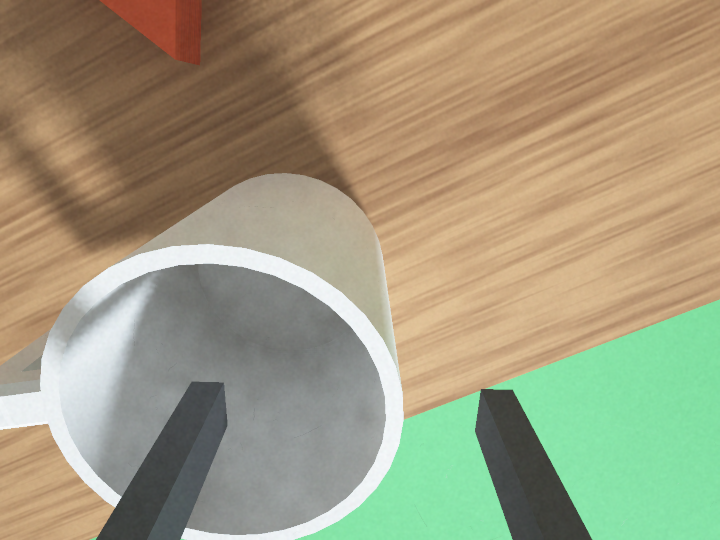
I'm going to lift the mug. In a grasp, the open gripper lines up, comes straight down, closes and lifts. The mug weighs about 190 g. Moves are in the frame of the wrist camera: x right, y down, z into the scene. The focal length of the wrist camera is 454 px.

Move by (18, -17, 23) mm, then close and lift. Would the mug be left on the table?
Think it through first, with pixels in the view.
Open fingertips: (310, 322) and (518, 328)
Their height above the table: 40 mm
Way in: clear.
The fingers overlap it by 45 mm from their tips.
Width at the pads: 3 mm
Once gripped, the pads press on it about 10° from head-on.
Weight: about 190 g
Center of mass: (249, 314), 40 mm horizontally from the middle of where it's gripped
The pads can hold that.
Answer: No.

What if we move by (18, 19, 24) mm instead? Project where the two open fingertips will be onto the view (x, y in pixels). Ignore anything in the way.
(311, 444) and (517, 449)

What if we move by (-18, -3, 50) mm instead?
(216, 351) and (389, 356)

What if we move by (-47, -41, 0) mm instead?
(32, 234) and (284, 241)
